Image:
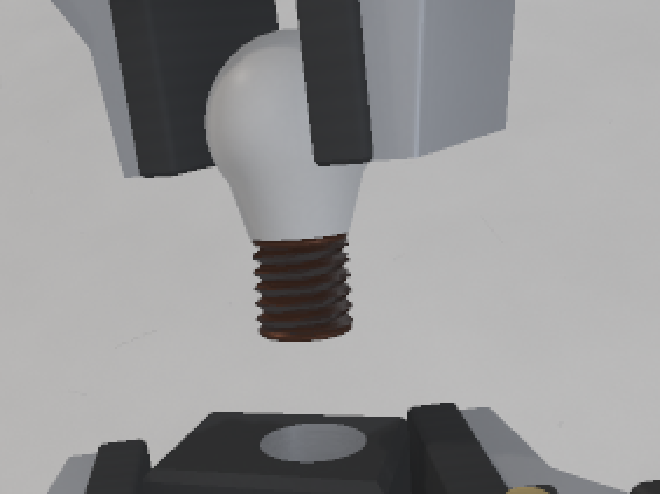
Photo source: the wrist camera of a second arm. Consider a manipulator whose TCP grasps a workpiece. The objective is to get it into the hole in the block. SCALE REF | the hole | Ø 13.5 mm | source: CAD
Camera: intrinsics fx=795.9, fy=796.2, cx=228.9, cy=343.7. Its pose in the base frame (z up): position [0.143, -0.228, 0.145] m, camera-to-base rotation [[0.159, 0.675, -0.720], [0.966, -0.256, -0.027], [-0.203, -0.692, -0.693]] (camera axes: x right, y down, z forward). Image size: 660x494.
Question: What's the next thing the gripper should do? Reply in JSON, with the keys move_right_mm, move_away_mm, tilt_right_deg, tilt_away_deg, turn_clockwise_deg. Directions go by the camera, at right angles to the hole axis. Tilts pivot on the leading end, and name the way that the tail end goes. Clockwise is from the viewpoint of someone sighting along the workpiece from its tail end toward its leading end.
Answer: {"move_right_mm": 0.0, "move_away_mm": 0.0, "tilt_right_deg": 0, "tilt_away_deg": 0, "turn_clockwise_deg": 0}
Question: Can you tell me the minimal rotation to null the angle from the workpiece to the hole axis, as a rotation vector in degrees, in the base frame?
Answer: [0, 0, 0]
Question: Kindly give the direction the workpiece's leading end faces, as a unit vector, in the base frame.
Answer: [0.50, -0.17, -0.85]
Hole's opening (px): (313, 441)
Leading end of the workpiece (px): (305, 331)
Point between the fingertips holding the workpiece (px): (301, 154)
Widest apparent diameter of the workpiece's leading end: 94 px
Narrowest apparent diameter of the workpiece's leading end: 21 px
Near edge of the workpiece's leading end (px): (306, 342)
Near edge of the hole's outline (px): (314, 461)
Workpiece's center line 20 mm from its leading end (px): (294, 165)
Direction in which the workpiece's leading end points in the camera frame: [0.09, 0.97, 0.24]
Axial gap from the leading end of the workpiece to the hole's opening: 14.4 mm
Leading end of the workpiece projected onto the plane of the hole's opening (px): (313, 441)
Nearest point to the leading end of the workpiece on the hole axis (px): (305, 331)
